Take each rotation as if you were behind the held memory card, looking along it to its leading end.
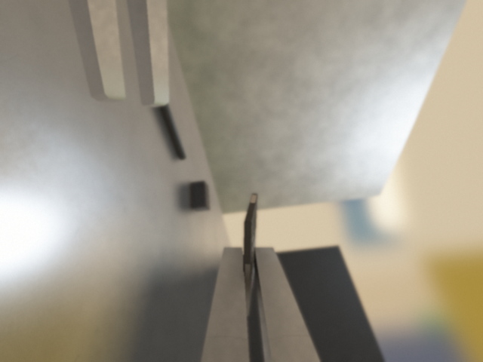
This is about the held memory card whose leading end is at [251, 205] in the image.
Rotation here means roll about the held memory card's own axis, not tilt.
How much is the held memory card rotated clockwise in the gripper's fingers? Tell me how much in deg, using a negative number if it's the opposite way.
-9
